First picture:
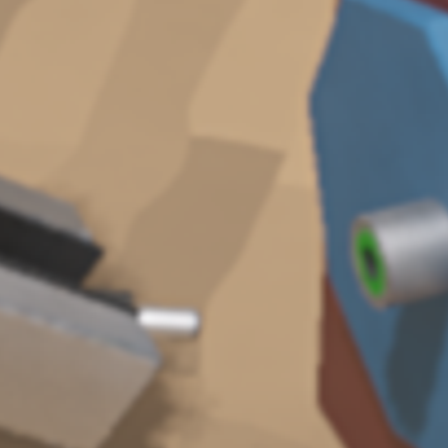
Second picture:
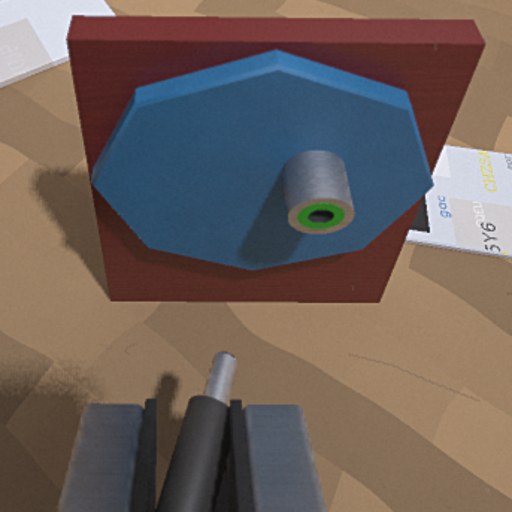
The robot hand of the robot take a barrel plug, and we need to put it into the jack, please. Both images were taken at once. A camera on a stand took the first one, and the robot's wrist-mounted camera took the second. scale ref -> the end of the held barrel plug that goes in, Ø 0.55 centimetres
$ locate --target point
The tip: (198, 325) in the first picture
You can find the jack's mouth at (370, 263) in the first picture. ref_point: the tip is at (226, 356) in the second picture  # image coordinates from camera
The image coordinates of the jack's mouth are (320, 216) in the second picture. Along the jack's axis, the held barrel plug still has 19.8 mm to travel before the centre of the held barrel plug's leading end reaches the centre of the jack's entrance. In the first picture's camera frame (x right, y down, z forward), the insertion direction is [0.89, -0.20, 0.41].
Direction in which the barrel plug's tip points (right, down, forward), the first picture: [0.96, 0.08, 0.25]
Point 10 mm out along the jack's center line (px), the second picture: (328, 260)
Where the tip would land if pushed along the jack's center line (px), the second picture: (224, 266)
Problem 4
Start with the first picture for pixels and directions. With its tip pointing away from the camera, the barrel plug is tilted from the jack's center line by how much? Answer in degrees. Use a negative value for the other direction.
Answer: -8
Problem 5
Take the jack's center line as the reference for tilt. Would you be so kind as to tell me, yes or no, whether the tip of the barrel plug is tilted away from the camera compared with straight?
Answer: No
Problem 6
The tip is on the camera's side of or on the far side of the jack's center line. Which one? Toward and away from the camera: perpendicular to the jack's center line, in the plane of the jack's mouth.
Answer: Far side
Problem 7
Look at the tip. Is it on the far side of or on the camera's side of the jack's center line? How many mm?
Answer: Far side, 30 mm
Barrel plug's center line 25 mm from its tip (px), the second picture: (190, 491)
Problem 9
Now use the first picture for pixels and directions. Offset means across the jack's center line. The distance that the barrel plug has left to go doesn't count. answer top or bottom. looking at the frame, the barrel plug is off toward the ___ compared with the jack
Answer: bottom
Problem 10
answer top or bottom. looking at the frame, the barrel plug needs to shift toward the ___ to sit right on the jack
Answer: top
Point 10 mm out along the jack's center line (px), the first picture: (310, 278)
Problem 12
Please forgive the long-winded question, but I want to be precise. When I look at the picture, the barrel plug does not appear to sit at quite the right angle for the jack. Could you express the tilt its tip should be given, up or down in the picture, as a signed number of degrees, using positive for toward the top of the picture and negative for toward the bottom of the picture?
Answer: +17°
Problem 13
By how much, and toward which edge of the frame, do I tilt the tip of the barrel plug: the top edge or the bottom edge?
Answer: 17° toward the top edge
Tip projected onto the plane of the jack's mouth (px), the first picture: (312, 296)
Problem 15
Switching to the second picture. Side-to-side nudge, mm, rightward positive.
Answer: 23 mm
